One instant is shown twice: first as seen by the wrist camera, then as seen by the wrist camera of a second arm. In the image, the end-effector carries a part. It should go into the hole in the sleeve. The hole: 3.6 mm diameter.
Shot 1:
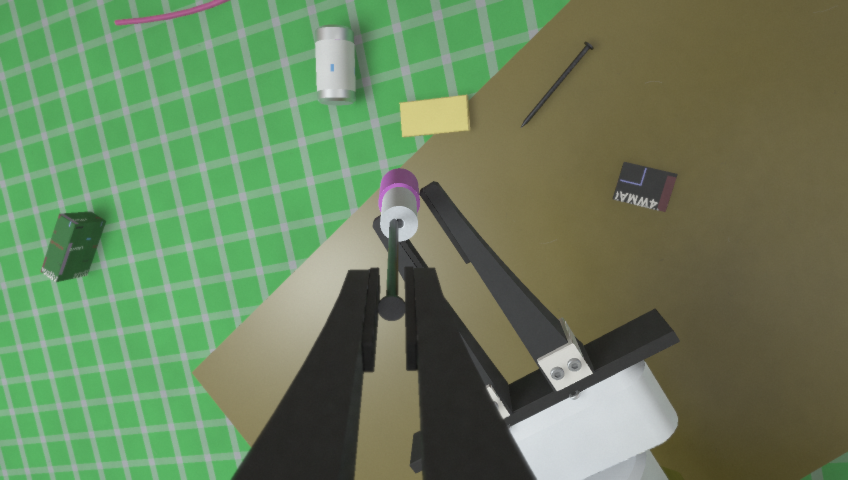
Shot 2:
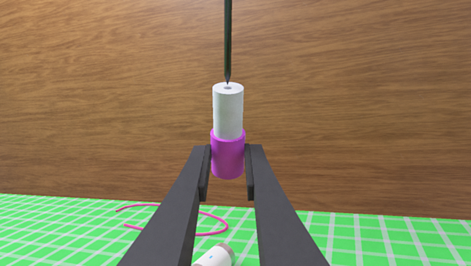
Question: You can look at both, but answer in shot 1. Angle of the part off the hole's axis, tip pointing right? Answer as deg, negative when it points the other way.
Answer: 0
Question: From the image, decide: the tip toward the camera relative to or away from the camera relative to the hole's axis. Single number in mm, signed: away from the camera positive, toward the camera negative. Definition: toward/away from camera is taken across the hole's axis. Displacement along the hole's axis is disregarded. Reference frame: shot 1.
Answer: -2.0
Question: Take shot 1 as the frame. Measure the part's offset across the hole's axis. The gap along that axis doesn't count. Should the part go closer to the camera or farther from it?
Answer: Farther
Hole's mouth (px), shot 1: (399, 223)
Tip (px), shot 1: (394, 218)
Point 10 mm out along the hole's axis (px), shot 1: (399, 234)
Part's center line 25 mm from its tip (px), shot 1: (393, 247)
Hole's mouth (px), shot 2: (228, 87)
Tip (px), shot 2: (227, 84)
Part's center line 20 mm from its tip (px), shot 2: (227, 38)
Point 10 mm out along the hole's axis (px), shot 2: (228, 65)
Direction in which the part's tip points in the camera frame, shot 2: [-0.02, 0.86, 0.51]
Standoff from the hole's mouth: 0.3 mm
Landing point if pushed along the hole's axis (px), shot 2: (227, 85)
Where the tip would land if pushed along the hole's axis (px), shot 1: (394, 218)
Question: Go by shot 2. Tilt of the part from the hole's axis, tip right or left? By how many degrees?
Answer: 0°
